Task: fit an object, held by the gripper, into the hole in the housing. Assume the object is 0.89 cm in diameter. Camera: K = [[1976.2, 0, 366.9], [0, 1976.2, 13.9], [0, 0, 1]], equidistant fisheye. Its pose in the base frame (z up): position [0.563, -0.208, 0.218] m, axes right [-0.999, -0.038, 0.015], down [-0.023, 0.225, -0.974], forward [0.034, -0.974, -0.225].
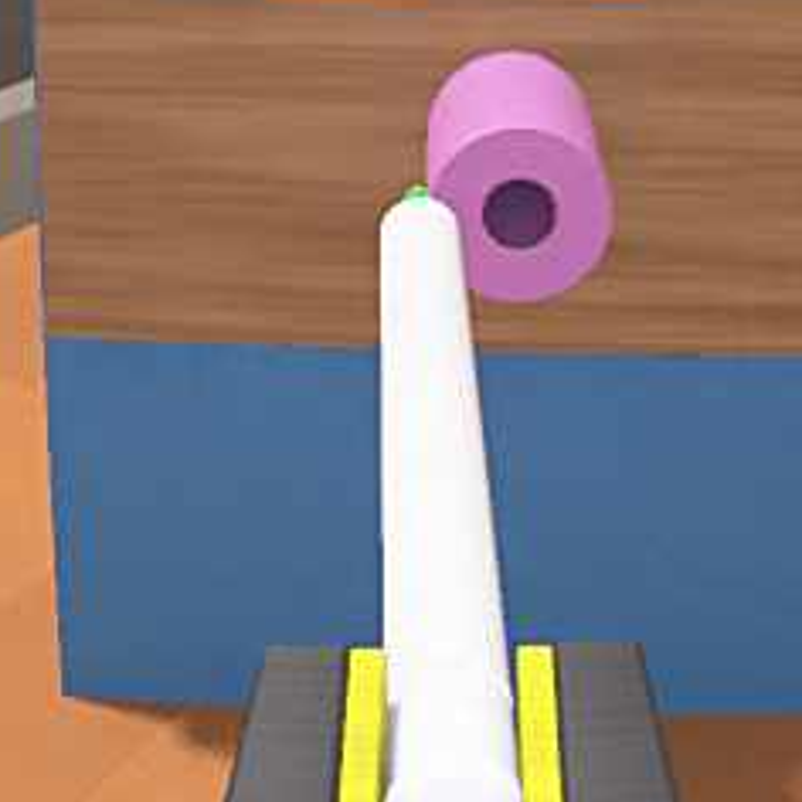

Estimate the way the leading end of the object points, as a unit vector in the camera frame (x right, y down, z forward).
[0.00, -0.26, 0.97]
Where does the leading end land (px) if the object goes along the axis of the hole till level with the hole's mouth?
(418, 155)
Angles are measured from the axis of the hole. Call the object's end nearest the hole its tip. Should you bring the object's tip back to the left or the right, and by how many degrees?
The right, 1.9°
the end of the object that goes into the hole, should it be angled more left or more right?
right
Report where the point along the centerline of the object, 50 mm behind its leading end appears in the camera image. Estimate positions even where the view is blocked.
(428, 363)
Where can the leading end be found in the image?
(417, 187)
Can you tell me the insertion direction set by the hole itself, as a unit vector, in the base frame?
[0.00, -1.00, 0.00]
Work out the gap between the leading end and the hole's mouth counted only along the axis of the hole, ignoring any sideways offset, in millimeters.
13.2 mm
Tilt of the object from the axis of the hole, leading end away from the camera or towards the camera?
towards
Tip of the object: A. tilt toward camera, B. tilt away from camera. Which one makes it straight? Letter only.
B
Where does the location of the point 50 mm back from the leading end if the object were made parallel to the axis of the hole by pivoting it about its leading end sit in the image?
(409, 348)
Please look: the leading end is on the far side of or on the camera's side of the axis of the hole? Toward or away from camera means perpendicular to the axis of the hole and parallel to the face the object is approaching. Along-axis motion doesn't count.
camera's side
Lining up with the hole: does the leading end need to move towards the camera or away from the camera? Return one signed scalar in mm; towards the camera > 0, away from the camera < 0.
-8.7
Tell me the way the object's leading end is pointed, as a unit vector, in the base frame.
[0.04, -1.00, 0.03]
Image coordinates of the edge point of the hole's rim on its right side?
(556, 214)
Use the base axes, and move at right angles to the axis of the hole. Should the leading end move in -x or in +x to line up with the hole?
-x
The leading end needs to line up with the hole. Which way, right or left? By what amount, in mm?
right, 12.5 mm
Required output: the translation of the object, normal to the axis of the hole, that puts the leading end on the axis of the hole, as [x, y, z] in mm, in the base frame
[-13.0, 0.0, -7.9]
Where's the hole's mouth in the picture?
(519, 216)
